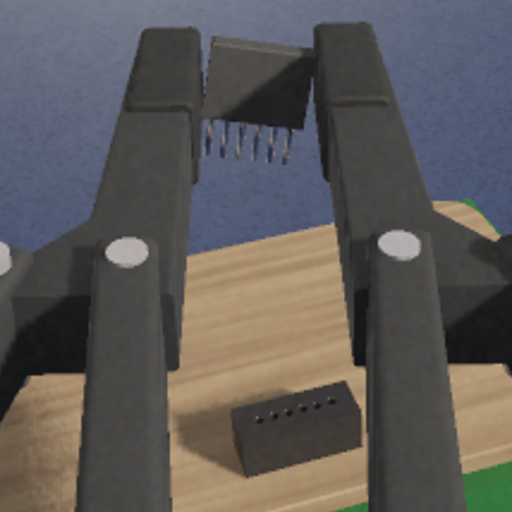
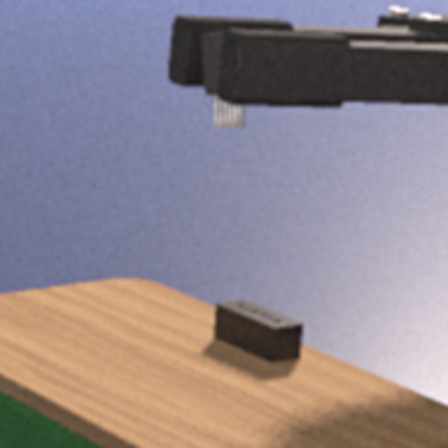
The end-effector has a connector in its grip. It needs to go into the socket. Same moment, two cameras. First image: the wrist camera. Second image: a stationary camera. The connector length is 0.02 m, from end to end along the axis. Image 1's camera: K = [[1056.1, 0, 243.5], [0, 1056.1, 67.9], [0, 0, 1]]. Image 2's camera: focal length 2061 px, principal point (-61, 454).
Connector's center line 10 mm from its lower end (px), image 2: (227, 79)
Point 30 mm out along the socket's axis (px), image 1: (284, 264)
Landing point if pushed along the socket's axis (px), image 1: (263, 360)
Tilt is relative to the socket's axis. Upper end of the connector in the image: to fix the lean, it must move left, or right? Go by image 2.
right
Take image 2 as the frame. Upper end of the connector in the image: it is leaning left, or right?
left
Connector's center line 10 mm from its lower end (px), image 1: (254, 103)
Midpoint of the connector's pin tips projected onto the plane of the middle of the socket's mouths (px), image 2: (214, 322)
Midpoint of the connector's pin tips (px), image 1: (245, 158)
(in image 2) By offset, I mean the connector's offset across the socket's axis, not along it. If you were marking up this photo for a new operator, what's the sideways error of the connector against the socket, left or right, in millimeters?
Left, 9.4 mm
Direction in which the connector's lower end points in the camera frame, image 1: [-0.14, 0.91, 0.39]
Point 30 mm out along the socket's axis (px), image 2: (270, 178)
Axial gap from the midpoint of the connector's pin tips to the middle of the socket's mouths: 42.0 mm
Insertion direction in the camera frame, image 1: [0.08, 0.90, 0.43]
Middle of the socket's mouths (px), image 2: (259, 313)
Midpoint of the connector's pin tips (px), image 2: (229, 128)
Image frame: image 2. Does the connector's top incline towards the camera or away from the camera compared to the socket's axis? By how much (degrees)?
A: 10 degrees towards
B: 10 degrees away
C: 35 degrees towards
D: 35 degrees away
B
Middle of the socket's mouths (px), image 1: (295, 410)
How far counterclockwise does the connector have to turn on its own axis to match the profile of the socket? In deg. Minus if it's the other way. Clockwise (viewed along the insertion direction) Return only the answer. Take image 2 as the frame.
15
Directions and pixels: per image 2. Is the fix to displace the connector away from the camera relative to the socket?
Yes
